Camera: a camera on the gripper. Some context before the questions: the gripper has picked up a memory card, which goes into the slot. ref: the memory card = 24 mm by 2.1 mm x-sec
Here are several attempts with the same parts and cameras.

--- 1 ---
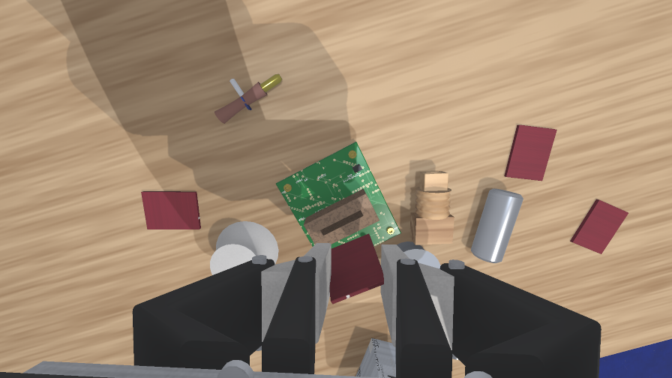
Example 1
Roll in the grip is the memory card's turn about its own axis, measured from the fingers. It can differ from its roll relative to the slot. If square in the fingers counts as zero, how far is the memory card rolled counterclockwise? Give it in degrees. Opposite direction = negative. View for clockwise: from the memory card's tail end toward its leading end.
21

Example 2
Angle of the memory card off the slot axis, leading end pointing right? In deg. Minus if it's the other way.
-3

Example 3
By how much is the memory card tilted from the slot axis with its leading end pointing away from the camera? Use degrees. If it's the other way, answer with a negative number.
-14

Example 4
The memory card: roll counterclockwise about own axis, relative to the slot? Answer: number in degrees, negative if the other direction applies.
-4

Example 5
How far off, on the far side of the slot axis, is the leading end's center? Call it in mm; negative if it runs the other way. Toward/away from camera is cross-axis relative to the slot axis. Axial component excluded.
6.5

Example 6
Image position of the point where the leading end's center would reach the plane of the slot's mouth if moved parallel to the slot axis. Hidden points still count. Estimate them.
[347, 233]

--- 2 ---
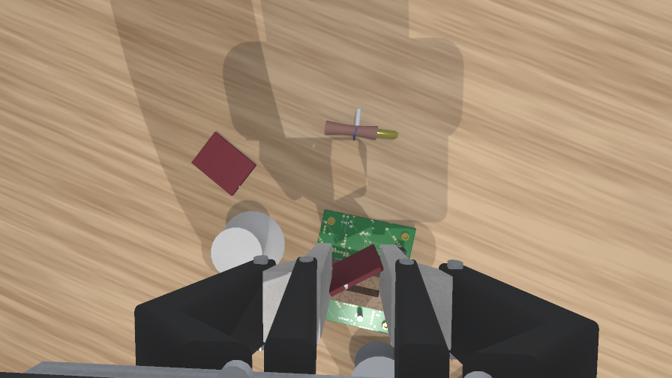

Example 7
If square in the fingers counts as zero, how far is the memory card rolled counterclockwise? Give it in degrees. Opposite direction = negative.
28

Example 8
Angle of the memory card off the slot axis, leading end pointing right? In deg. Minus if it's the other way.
-2

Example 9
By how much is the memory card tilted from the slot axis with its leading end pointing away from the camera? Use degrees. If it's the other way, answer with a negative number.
-1

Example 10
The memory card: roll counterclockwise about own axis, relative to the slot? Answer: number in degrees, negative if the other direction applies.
39

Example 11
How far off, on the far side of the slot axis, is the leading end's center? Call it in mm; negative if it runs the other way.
-18.1

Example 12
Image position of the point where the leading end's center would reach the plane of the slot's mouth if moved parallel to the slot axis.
[354, 255]

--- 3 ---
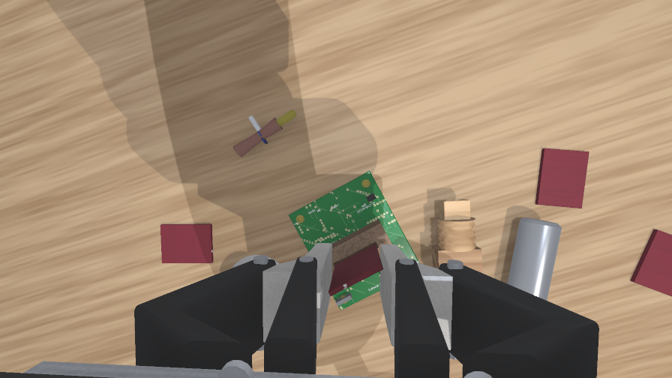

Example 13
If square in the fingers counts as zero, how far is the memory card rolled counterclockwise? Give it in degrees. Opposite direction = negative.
29

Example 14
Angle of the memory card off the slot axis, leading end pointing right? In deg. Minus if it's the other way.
0

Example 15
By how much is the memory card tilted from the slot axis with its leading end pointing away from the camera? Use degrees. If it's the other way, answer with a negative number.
0

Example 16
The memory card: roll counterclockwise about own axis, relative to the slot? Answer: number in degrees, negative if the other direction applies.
0

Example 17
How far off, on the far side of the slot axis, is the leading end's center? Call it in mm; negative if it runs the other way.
0.2

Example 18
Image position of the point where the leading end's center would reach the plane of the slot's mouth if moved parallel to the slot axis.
[356, 255]

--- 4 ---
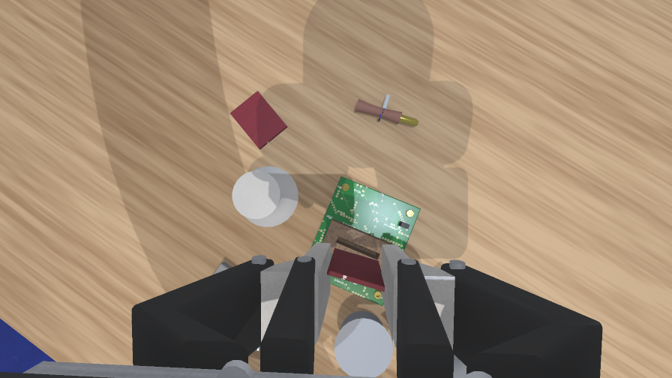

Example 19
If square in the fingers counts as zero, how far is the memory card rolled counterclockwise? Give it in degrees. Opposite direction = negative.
-15

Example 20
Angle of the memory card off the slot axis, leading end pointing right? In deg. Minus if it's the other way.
1

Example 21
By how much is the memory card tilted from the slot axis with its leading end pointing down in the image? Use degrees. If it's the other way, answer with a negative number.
-6

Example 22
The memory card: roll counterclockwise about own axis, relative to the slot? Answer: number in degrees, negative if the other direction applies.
6

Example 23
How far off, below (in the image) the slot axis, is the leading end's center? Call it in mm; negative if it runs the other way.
2.5

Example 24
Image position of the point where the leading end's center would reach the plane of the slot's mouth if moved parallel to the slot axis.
[355, 252]

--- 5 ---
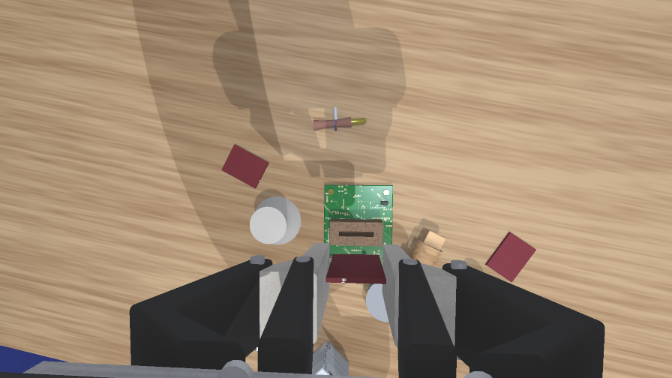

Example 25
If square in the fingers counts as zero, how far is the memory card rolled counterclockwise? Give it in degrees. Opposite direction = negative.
0

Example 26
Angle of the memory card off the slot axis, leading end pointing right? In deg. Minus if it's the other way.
0

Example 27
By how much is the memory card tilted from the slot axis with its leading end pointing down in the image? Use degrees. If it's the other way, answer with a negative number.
0

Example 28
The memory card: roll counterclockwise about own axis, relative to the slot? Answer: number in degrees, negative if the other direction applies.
0

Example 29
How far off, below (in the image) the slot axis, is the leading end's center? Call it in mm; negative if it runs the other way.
0.0

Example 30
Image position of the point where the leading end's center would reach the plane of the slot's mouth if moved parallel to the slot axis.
[356, 234]

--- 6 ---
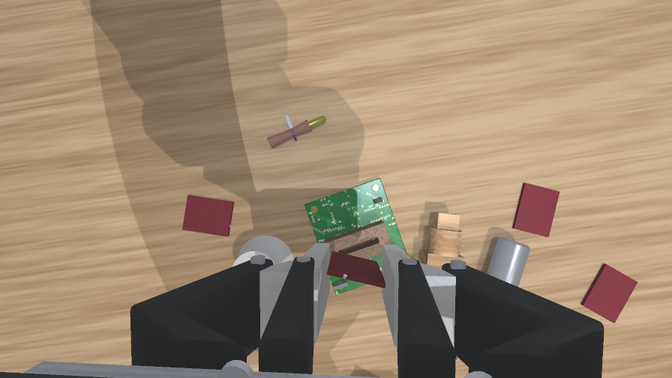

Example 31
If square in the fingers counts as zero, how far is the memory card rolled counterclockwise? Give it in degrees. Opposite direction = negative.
-12

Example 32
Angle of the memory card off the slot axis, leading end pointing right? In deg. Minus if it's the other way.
0

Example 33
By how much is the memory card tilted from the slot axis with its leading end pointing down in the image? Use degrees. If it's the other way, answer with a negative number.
0

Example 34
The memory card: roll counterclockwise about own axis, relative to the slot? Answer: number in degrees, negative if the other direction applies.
-32

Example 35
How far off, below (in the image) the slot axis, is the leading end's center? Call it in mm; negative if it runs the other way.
1.1

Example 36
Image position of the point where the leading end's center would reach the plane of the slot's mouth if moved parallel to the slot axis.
[352, 248]

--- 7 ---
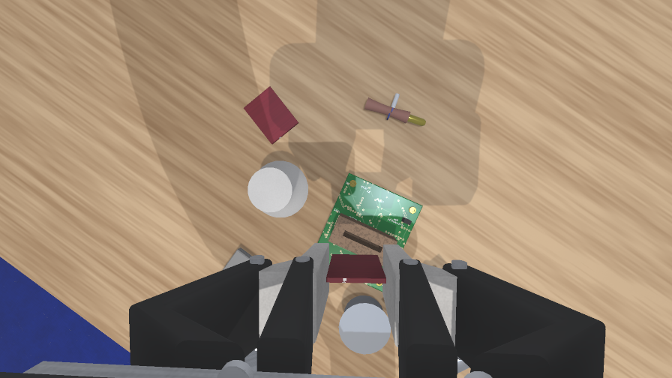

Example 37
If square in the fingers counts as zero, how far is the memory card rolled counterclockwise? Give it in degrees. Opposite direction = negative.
0

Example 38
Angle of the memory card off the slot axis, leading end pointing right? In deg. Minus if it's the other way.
-1

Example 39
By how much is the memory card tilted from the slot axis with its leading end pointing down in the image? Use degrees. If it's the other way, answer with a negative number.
-1

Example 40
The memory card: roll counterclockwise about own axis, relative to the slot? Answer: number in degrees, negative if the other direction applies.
24

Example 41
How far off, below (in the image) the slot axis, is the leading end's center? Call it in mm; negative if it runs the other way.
2.4

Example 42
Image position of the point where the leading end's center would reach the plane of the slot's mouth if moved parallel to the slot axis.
[354, 245]

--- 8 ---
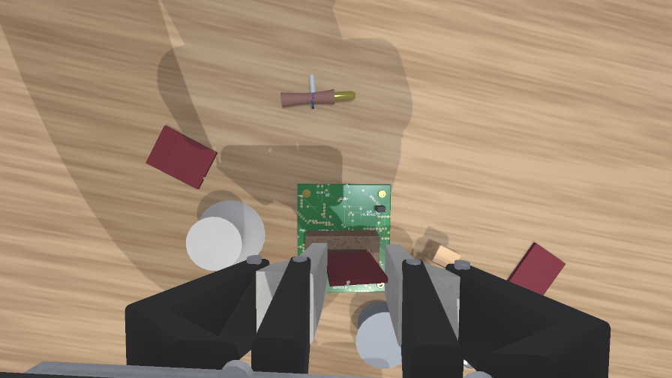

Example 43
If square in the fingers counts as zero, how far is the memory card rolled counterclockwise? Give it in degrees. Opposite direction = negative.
0

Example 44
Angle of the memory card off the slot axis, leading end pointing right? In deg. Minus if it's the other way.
-6

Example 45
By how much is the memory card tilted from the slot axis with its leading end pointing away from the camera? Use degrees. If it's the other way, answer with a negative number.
-2

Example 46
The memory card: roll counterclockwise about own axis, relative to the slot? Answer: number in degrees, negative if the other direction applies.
0

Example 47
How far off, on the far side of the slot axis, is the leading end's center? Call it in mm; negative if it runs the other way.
0.7

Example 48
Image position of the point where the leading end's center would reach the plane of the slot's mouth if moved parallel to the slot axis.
[346, 253]
